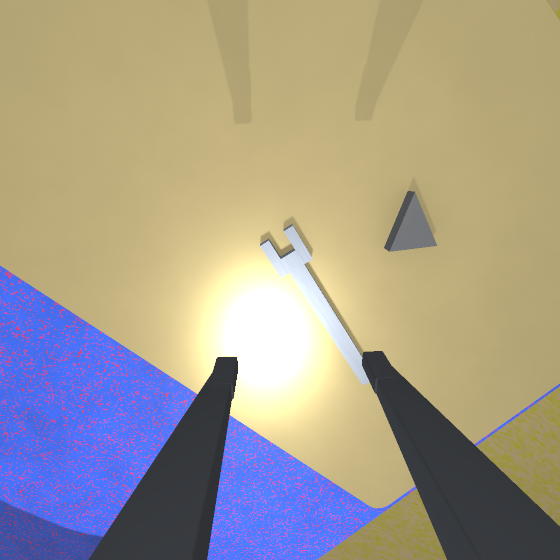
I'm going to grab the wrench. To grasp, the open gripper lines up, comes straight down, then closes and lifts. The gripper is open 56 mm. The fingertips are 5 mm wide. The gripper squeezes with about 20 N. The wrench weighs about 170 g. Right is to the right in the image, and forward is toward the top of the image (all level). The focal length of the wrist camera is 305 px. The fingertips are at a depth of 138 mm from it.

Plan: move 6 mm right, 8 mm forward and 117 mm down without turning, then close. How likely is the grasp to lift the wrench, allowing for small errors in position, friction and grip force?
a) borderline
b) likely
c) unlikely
c
